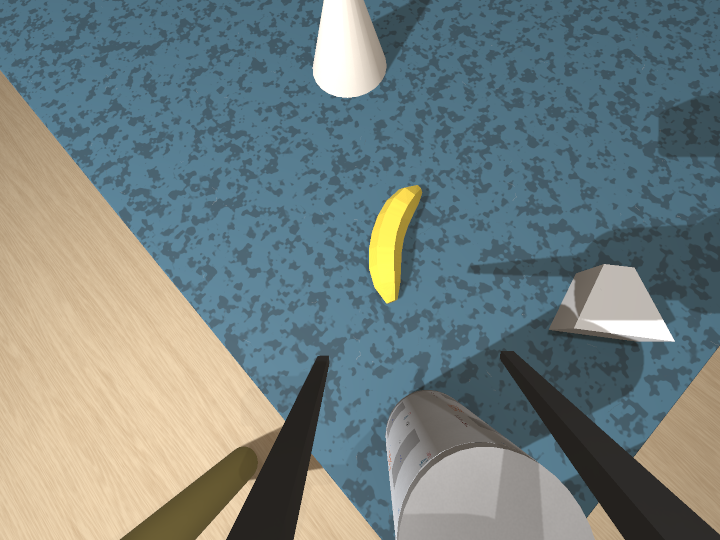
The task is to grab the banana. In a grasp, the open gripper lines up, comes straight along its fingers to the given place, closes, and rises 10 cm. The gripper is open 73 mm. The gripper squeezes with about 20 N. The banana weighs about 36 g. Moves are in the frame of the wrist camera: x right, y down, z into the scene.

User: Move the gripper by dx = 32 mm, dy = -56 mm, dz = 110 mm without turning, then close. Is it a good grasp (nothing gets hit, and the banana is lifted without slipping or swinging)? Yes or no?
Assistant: No

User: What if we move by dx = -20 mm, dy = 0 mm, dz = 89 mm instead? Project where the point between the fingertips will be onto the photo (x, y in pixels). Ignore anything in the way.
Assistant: [364, 320]

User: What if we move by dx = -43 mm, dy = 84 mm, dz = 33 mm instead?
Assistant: [323, 491]

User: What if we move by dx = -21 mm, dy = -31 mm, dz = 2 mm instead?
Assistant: [365, 284]

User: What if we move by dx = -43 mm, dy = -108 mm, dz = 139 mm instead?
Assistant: [338, 192]

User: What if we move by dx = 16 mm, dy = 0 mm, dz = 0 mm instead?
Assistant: [450, 356]

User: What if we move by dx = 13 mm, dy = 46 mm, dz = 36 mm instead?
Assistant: [424, 421]

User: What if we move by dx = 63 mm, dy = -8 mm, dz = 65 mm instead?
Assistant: [491, 315]

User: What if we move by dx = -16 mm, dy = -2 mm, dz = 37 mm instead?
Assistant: [372, 333]
